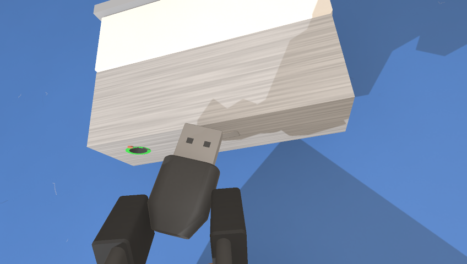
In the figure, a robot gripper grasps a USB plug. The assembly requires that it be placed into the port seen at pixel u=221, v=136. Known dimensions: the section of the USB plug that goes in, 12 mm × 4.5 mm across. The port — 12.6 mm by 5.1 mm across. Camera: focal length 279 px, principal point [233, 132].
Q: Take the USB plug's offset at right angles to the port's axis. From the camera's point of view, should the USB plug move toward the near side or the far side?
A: Toward the far side.

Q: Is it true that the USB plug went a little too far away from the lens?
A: No

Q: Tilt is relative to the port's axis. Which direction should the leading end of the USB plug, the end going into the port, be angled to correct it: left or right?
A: left

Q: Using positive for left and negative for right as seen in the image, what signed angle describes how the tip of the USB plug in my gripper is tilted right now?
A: -18°

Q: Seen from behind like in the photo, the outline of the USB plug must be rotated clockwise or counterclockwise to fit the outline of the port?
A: counterclockwise

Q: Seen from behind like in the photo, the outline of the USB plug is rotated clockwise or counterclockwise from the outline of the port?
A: clockwise

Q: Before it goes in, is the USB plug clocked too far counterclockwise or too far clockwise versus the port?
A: clockwise

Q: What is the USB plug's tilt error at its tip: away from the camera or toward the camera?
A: The tip is off by 6° away from the camera.

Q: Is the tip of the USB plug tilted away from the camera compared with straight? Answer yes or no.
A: yes

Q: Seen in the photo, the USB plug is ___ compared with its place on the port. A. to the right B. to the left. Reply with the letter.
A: B

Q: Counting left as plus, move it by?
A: -6 mm
